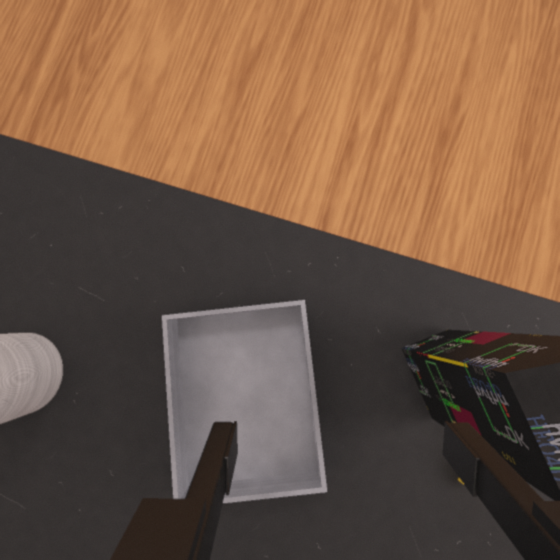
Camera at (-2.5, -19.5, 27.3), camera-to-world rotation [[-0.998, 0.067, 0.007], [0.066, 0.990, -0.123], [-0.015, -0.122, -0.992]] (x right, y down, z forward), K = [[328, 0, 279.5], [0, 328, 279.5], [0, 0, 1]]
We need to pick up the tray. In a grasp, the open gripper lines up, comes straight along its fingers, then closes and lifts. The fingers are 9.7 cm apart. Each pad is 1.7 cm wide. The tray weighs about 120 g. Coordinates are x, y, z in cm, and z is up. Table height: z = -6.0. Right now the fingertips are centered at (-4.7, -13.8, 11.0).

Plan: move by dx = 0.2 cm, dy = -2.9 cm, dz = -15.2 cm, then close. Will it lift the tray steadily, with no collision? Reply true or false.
true

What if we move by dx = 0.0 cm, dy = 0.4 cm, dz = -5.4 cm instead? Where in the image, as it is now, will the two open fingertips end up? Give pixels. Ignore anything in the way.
(250, 413) and (403, 414)

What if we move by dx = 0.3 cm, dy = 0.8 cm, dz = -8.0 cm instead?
(250, 409) and (386, 409)

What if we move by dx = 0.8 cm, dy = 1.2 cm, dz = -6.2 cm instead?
(239, 424) and (387, 424)

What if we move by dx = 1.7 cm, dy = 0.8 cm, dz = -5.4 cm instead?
(223, 421) and (376, 422)

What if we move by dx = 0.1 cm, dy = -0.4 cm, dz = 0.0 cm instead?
(234, 427) and (439, 428)

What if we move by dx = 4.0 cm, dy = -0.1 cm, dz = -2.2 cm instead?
(169, 425) and (348, 425)

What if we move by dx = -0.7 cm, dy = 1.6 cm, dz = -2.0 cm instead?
(257, 454) and (441, 455)

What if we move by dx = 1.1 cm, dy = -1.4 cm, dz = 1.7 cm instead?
(204, 417) and (432, 418)
